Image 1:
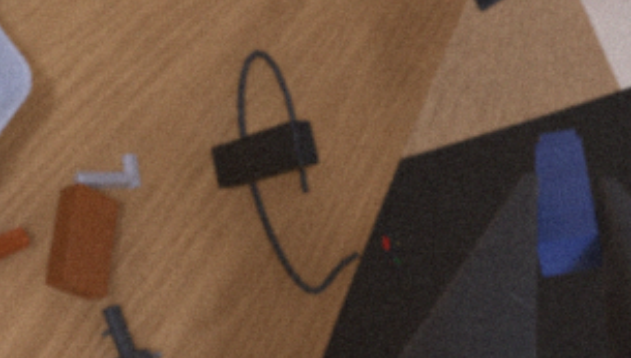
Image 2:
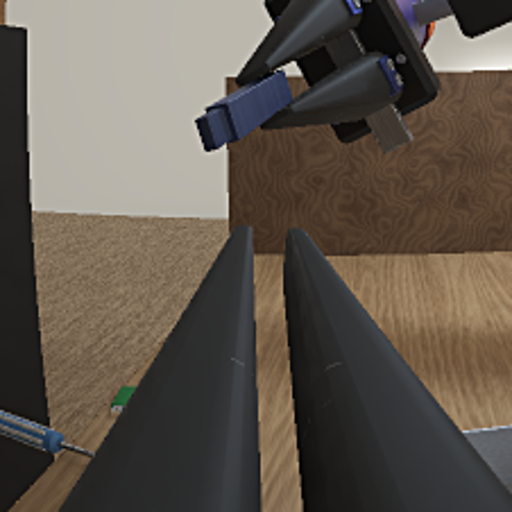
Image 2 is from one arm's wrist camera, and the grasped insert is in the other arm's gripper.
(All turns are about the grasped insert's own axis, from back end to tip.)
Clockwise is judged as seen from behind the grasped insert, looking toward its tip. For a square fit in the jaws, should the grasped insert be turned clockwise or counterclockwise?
Clockwise

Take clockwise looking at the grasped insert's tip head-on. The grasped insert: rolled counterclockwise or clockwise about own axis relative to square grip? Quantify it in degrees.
Clockwise, 13°

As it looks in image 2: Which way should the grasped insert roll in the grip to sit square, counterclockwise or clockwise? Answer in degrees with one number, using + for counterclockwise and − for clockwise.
+13

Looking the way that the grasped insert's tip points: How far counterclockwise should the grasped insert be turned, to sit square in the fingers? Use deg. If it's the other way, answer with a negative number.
-13
